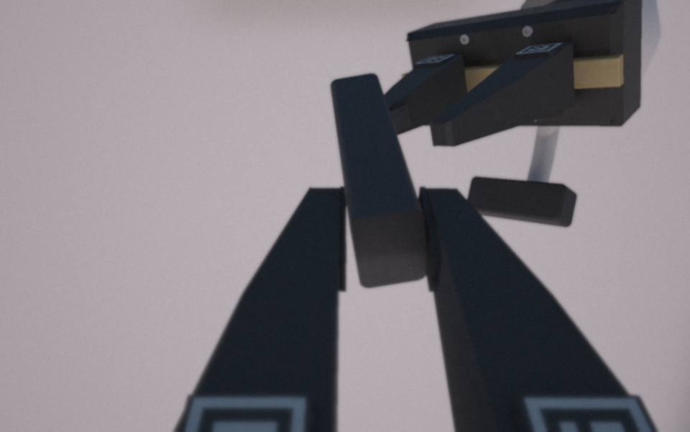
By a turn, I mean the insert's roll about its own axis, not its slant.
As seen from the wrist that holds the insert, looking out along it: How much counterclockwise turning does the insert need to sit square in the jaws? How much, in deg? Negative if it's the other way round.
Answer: -9

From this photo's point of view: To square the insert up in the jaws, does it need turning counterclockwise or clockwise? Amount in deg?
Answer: 9° clockwise
